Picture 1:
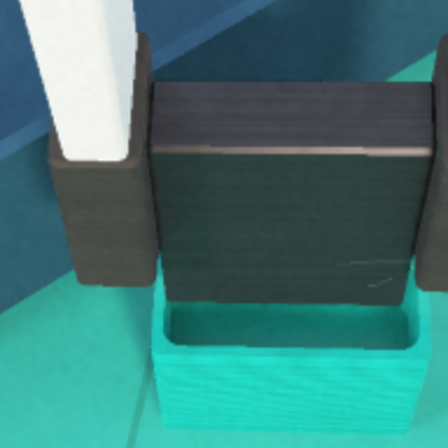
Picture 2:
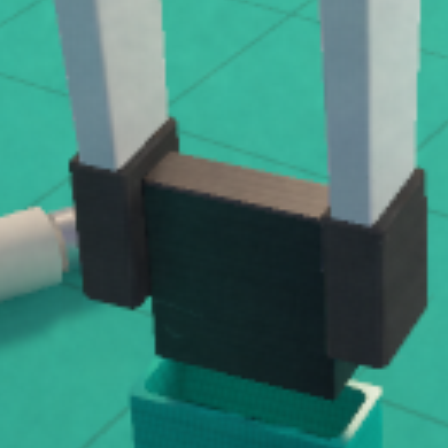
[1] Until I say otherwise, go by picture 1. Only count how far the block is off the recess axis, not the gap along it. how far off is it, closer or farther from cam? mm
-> farther, 0.8 mm
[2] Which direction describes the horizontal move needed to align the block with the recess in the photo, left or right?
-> Right
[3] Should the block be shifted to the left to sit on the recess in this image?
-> No
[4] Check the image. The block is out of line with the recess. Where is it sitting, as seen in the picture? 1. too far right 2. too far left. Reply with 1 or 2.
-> 2
